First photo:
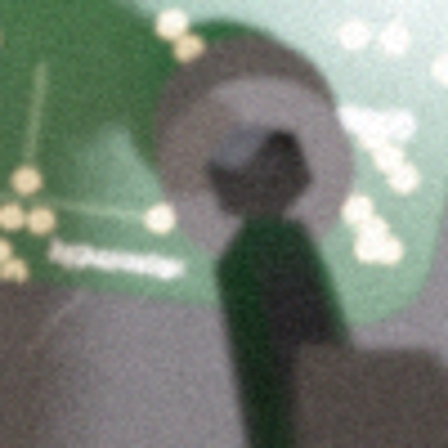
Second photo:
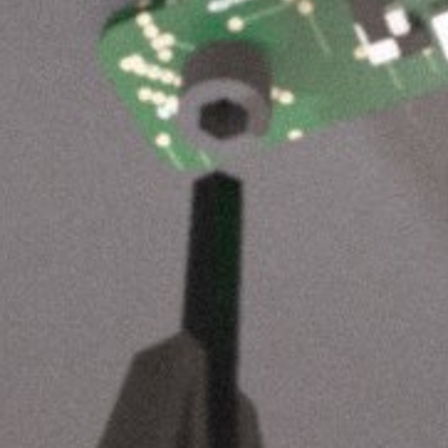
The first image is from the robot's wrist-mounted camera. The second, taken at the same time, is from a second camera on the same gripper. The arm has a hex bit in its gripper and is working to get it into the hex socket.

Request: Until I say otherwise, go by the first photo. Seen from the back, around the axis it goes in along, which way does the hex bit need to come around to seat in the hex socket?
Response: Clockwise
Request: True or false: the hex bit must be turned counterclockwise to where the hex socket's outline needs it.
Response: False
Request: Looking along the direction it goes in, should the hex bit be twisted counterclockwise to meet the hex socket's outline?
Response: No.
